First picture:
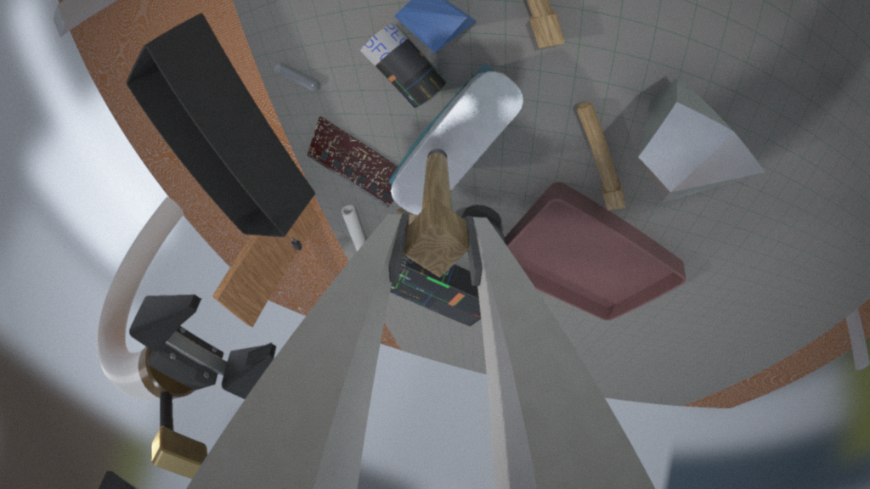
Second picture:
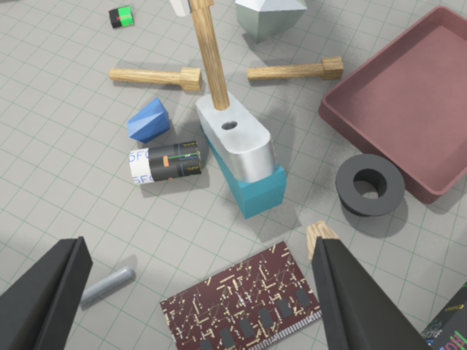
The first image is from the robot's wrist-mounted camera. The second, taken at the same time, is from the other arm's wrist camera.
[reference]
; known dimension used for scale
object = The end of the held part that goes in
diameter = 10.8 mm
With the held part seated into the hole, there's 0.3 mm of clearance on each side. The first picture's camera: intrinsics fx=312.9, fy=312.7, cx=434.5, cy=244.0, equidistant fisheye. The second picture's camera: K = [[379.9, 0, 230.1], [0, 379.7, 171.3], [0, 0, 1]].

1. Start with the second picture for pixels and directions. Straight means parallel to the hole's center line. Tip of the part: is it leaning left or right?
Left.
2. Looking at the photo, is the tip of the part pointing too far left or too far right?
It's pointing too far left.
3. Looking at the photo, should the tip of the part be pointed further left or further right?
It should be pointed further right.
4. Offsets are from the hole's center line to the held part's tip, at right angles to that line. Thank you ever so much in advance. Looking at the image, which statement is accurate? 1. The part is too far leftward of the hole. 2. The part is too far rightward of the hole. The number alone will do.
1
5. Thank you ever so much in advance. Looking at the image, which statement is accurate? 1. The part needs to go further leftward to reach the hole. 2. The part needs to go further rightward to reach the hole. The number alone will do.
2
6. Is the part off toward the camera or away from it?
away
